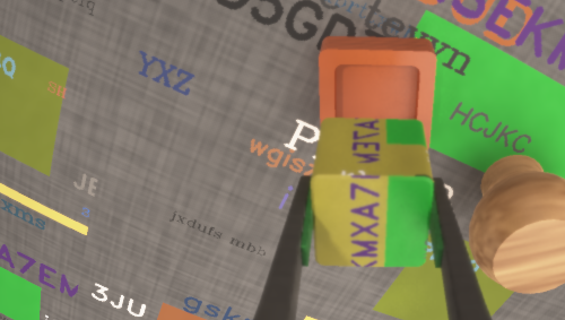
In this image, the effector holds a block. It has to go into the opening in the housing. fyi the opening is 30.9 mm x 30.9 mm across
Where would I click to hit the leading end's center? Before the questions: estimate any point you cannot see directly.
(371, 161)
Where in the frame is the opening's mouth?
(376, 103)
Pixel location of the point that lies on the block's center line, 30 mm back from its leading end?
(371, 224)
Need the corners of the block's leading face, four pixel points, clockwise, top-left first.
(323, 118), (421, 120), (415, 199), (325, 198)
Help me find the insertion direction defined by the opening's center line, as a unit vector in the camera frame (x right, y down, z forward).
[-0.03, -0.49, 0.87]
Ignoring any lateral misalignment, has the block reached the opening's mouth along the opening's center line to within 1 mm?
no
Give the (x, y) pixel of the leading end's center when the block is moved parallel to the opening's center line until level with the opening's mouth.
(371, 98)
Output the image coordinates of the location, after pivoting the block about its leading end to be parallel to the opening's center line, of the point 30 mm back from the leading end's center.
(371, 224)
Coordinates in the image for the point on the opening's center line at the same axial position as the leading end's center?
(377, 167)
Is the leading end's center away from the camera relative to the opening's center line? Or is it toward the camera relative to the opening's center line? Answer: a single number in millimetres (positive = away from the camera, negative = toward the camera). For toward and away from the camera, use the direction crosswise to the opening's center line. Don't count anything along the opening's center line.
-2
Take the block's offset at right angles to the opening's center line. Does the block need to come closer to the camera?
No.
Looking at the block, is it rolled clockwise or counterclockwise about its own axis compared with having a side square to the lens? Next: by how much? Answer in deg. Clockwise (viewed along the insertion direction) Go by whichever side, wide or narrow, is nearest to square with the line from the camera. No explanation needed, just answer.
clockwise, 1°
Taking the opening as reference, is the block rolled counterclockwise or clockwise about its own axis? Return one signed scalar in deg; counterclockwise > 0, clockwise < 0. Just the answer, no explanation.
0
